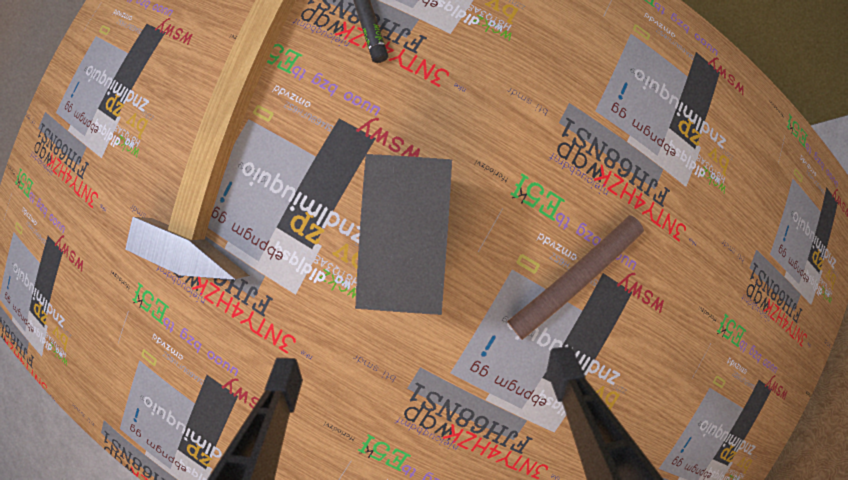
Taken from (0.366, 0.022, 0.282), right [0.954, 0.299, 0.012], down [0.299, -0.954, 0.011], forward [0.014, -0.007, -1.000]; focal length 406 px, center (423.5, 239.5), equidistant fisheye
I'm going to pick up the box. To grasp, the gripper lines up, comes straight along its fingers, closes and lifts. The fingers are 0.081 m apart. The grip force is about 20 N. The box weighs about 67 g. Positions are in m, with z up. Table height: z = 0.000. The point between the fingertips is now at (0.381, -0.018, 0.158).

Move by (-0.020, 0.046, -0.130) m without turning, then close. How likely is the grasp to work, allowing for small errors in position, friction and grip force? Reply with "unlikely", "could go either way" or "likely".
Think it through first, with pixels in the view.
Open fingertips: (348, 224) and (477, 220)
Their height above the table: 0.028 m
Way in: clear.
The fingers overlap it by 0.050 m from their tips.
Width at the pads: 0.046 m
Once gripped, the pads press on it head-on.
Weight: about 67 g
Center of mass: (405, 234)
The pads can hold that.
Answer: likely

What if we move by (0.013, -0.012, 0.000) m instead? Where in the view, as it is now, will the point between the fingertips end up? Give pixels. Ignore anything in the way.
(451, 410)

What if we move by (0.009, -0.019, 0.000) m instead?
(432, 426)
